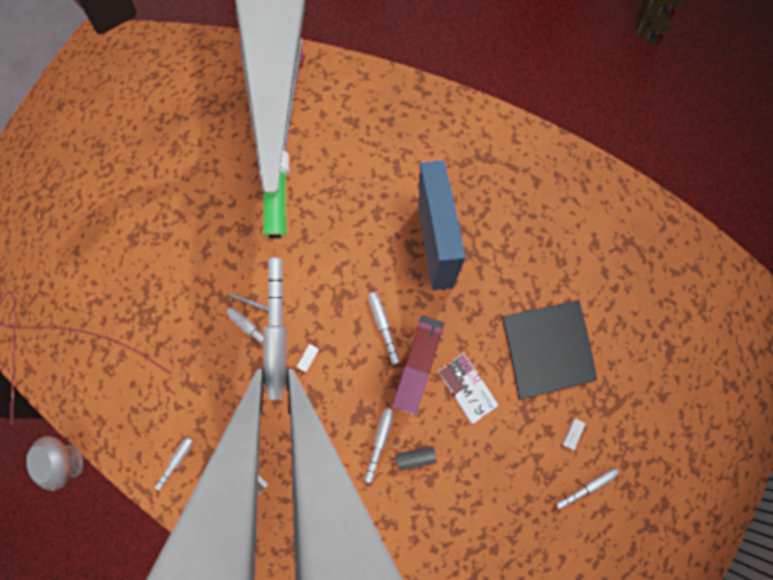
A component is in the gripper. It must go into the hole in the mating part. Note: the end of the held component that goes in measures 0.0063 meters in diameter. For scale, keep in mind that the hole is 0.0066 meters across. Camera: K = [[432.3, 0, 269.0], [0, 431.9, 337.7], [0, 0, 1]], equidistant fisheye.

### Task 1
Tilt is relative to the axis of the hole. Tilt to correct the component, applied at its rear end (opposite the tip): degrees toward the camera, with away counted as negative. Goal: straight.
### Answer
13°
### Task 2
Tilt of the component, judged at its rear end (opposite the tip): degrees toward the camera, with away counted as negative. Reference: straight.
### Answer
-13°
